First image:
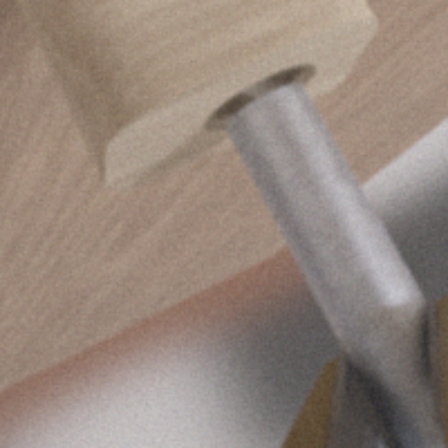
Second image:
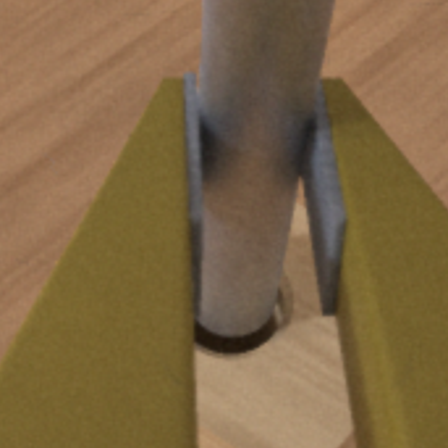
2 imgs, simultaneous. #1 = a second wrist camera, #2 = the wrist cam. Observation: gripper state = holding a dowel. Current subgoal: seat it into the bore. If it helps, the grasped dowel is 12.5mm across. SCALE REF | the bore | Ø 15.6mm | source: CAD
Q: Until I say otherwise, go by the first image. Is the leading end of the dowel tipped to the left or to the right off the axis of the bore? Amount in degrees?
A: 0.2 deg left
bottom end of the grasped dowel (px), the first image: (264, 107)
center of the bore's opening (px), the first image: (260, 98)
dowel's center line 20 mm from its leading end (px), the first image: (334, 233)
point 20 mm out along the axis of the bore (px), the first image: (329, 224)
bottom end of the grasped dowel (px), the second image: (231, 294)
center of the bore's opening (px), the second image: (229, 298)
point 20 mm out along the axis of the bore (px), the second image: (238, 232)
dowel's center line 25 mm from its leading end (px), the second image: (242, 207)
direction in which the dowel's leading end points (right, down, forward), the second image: [-0.01, 0.51, 0.86]
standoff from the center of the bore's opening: 1.4 mm
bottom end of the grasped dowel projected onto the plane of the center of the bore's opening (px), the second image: (230, 298)
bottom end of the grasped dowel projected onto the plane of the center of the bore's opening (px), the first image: (259, 99)
